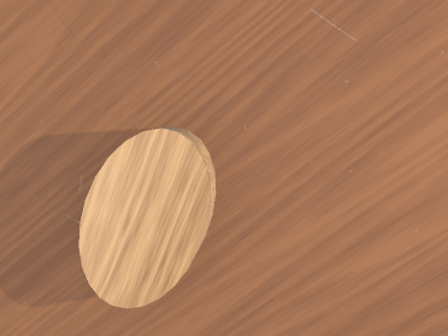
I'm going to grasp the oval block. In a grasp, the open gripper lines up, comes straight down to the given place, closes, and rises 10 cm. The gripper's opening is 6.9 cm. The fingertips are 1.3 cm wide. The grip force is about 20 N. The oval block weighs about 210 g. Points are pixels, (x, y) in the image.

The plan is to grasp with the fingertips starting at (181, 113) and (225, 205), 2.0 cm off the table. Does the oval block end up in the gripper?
No.
